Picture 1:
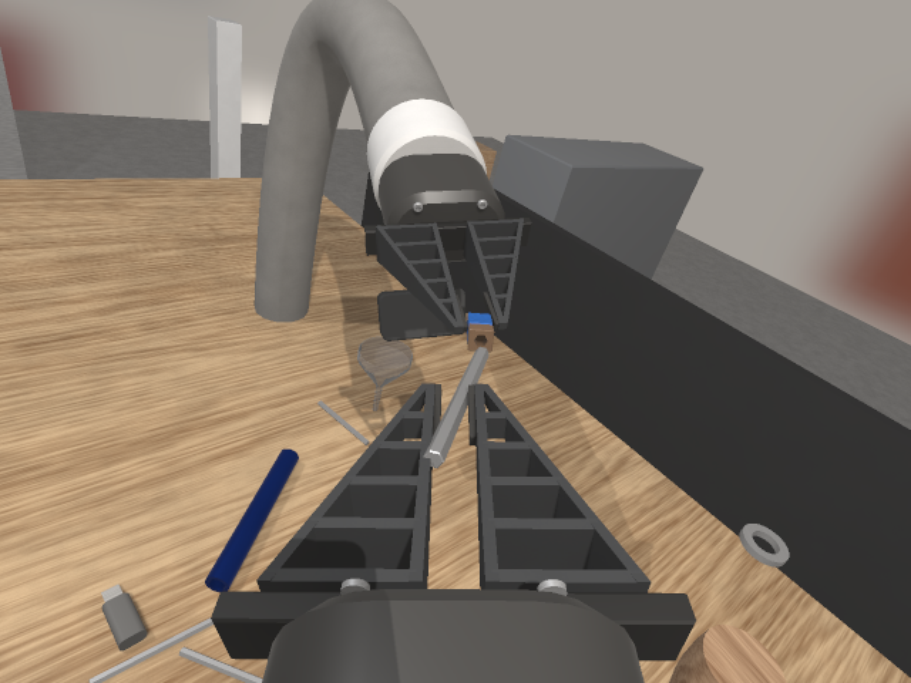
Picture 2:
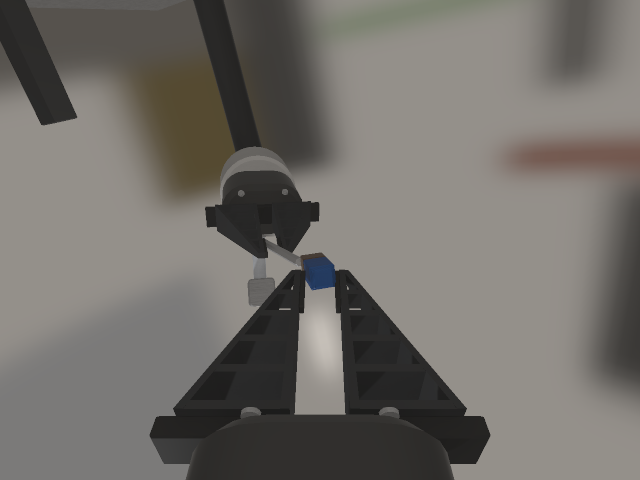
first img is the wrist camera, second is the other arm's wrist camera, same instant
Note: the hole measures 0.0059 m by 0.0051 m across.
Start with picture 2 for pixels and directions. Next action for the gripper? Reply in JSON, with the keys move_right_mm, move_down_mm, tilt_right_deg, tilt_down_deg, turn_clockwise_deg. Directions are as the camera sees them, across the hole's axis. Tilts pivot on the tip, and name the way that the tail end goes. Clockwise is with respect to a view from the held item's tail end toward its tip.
{"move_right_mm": 1.1, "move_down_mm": -6.6, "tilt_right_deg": 13, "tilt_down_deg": -1, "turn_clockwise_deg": -5}
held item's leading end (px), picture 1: (482, 353)
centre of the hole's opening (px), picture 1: (480, 340)
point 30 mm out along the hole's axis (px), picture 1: (485, 370)
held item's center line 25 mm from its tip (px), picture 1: (469, 381)
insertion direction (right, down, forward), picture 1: [-0.01, -0.36, 0.93]
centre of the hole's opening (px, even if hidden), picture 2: (312, 263)
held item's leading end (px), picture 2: (299, 262)
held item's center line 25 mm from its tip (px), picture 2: (284, 253)
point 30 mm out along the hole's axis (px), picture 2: (301, 250)
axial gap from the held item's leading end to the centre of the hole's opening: 29 mm
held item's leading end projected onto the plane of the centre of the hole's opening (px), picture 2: (309, 277)
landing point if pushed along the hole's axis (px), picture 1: (478, 326)
